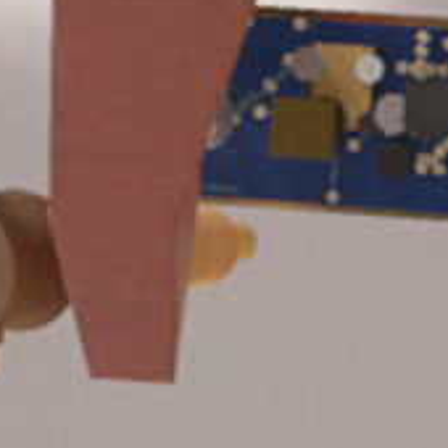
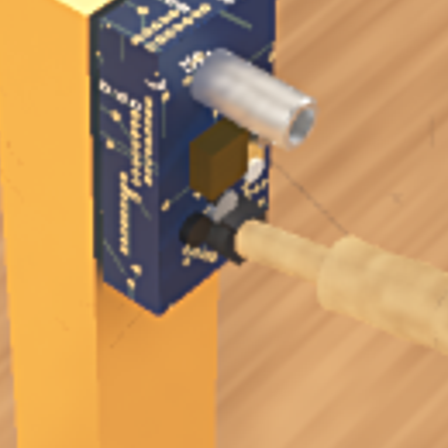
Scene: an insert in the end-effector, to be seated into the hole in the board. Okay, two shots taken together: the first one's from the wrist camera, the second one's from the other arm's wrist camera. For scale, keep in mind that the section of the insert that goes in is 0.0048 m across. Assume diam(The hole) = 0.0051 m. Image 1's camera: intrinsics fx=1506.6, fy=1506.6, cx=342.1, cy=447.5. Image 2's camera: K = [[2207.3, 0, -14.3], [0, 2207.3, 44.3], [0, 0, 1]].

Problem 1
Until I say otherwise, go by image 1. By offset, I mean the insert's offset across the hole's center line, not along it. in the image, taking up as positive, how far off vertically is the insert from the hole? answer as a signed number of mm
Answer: -14.5 mm
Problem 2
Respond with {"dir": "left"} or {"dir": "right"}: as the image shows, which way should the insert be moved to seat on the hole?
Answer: {"dir": "left"}
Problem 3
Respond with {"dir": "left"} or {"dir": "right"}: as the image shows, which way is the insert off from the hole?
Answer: {"dir": "right"}
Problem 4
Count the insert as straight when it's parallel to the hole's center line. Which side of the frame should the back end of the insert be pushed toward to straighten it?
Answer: Right
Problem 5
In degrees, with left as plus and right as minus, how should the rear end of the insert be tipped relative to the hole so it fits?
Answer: -10°
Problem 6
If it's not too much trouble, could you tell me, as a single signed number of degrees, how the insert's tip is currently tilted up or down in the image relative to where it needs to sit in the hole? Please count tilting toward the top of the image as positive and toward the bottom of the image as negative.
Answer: -4°
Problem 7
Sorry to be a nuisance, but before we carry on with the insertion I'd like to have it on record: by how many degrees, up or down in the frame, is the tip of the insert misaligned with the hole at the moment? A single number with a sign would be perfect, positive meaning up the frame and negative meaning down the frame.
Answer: -4°
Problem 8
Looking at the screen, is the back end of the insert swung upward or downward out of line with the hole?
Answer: upward
